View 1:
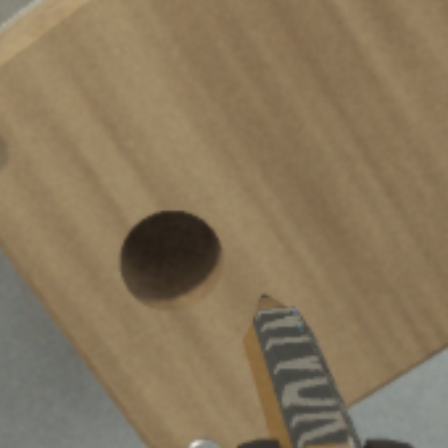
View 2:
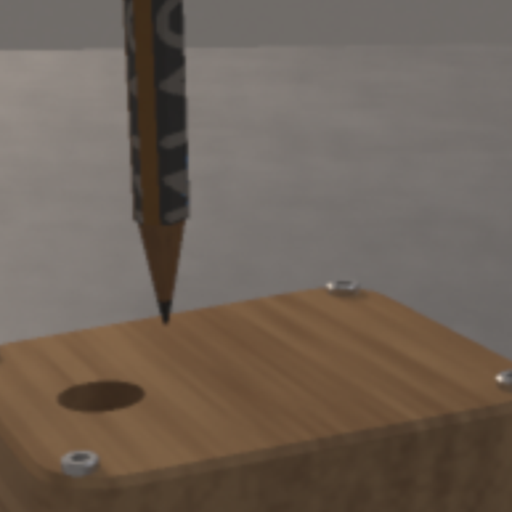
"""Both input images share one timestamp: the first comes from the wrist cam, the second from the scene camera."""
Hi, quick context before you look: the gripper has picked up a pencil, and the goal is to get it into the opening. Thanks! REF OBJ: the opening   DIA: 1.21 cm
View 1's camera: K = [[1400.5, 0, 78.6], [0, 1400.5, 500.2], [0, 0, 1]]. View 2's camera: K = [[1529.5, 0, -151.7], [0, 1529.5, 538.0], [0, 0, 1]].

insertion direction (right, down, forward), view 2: [0.13, 0.90, 0.42]
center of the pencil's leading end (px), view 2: (165, 324)
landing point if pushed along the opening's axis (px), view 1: (254, 270)
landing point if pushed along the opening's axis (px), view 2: (168, 401)
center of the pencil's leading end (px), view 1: (263, 297)
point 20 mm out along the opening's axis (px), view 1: (179, 313)
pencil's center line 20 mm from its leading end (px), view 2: (159, 171)
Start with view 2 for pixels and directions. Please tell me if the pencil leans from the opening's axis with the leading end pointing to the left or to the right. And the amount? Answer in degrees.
0.0°
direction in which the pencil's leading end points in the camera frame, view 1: [0.02, -0.42, 0.91]
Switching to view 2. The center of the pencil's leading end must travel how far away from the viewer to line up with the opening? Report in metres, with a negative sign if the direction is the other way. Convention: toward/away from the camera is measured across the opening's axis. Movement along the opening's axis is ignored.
0.004
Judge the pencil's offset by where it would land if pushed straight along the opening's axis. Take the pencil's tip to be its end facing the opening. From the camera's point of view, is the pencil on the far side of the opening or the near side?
The near side
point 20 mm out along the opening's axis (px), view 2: (92, 254)
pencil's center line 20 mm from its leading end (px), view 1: (285, 356)
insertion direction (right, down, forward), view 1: [0.02, -0.42, 0.91]
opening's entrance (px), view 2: (100, 396)
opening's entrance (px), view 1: (171, 261)
